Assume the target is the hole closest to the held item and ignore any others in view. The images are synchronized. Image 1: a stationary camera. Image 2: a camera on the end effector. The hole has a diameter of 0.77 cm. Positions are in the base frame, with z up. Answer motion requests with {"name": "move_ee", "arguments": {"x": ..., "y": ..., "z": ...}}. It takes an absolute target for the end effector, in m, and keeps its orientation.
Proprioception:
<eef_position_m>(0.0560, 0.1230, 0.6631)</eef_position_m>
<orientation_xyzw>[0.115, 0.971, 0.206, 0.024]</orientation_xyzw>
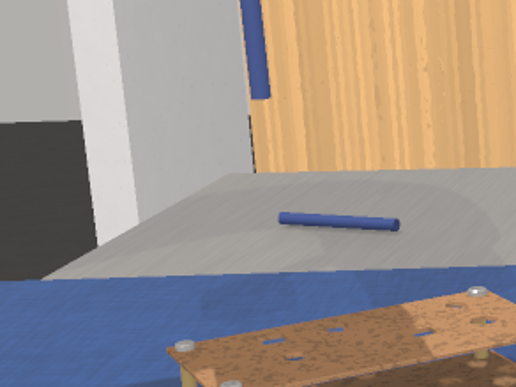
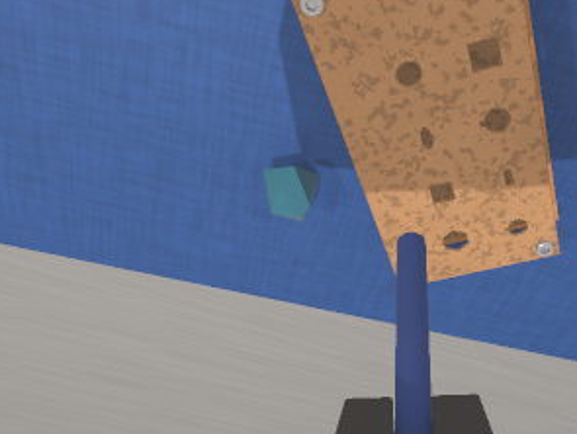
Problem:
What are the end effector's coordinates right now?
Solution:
(0.0560, 0.1230, 0.6631)
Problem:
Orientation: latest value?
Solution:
[0.115, 0.971, 0.206, 0.024]
